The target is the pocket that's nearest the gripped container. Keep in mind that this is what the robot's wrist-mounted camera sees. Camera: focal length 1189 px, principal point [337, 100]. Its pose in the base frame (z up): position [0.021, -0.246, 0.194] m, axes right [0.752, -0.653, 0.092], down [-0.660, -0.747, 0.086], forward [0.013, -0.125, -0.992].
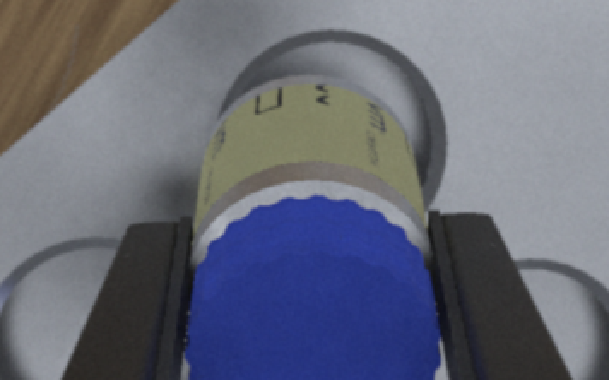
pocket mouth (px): [331, 147]
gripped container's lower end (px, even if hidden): [308, 163]
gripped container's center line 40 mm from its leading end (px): [313, 327]
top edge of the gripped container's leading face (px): [309, 81]
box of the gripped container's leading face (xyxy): [218, 81, 399, 239]
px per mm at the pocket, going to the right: 6.4
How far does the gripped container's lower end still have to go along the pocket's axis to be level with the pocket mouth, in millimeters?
Can't tell exactly when looking along the axis: about 2 to 21 mm. A side view would help.
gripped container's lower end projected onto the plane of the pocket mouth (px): [306, 158]
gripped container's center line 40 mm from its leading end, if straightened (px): [332, 210]
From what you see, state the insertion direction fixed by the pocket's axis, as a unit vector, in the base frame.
[0.00, 0.00, -1.00]
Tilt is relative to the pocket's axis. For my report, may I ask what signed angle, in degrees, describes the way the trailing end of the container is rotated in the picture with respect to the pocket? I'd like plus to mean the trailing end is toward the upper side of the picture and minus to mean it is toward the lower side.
-21.5°
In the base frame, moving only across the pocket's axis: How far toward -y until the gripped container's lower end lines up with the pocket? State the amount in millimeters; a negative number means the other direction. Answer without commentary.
1.2
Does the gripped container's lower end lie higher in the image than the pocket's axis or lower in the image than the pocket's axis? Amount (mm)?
lower, 1.8 mm
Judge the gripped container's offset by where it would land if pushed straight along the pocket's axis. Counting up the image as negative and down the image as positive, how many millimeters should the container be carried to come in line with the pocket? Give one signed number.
-1.8 mm
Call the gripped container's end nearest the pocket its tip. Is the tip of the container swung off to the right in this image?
Yes.
